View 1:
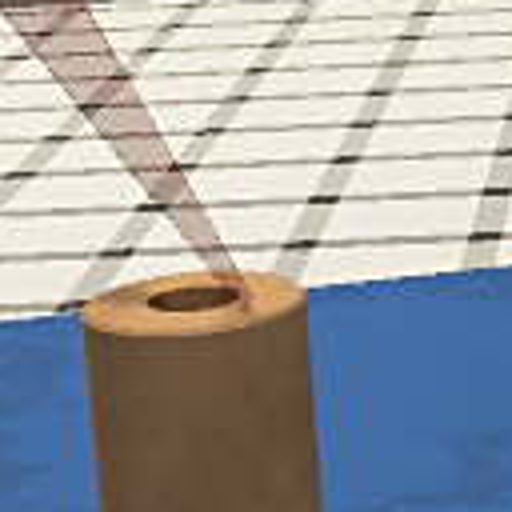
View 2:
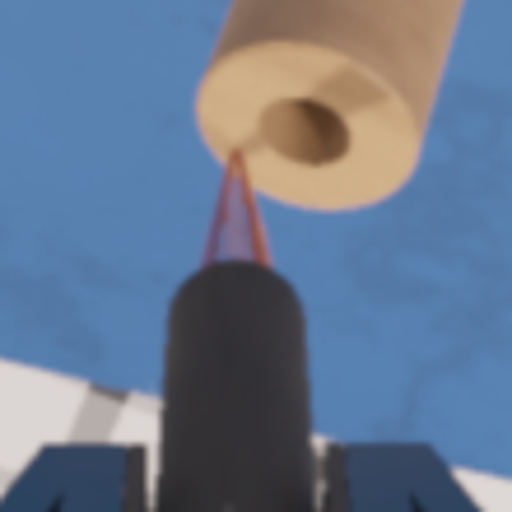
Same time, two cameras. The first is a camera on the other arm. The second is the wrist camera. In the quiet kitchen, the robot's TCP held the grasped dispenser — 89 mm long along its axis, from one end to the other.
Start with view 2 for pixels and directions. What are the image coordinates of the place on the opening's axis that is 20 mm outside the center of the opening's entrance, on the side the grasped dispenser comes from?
[240, 323]
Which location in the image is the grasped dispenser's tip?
[236, 156]
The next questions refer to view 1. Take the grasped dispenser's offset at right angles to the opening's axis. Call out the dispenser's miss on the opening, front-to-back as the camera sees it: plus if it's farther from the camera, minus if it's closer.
-5.1 mm
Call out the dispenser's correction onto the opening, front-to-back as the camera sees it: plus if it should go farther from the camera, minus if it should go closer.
+5.1 mm
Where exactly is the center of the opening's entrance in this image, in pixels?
[193, 298]
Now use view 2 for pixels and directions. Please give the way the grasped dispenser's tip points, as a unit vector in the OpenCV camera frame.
[0.00, -0.45, 0.89]
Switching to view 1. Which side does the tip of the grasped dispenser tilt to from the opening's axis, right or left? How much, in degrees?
right, 29.0 degrees
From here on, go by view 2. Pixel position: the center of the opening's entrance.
[305, 132]
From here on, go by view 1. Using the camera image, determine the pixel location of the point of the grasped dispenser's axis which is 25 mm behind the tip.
[67, 39]
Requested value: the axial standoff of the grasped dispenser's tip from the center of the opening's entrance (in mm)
0.5 mm
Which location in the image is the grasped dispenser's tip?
[248, 304]
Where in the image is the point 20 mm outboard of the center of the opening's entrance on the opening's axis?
[171, 53]
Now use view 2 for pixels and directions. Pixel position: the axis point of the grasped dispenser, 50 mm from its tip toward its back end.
[236, 427]
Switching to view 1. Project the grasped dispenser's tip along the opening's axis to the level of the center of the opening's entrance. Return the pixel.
[248, 310]
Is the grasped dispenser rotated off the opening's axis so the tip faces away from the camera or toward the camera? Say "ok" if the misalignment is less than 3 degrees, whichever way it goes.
toward
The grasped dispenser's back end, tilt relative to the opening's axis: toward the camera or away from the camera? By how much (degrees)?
away, 11.8 degrees
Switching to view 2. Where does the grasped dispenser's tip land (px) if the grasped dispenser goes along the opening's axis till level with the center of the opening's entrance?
[237, 152]
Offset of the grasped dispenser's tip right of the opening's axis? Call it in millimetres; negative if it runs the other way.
-4.5
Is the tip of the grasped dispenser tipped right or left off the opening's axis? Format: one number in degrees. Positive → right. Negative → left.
-6.8
